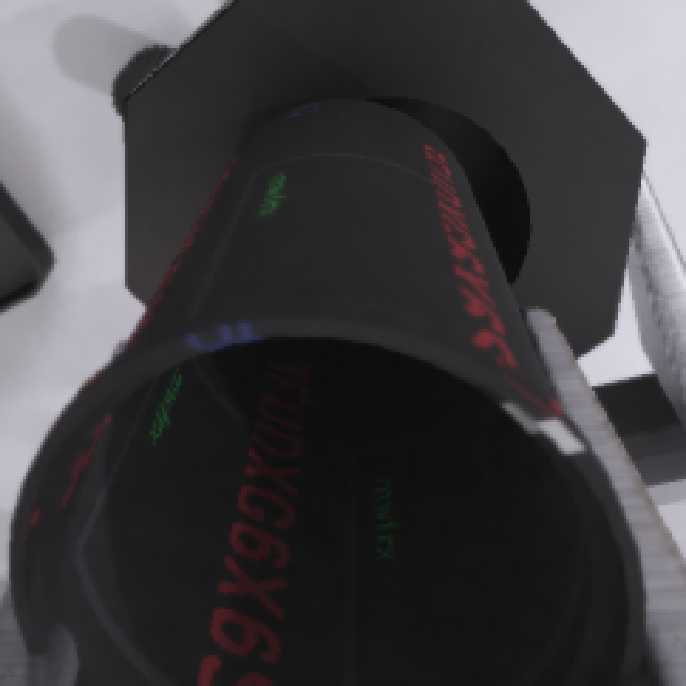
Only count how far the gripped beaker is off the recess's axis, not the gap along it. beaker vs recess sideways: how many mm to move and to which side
6.5 mm, right
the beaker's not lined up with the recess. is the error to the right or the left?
to the left
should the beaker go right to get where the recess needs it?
yes
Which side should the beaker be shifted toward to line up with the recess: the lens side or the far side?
the far side
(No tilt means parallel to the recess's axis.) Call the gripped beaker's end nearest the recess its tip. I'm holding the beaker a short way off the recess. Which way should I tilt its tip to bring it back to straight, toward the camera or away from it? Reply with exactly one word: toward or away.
toward
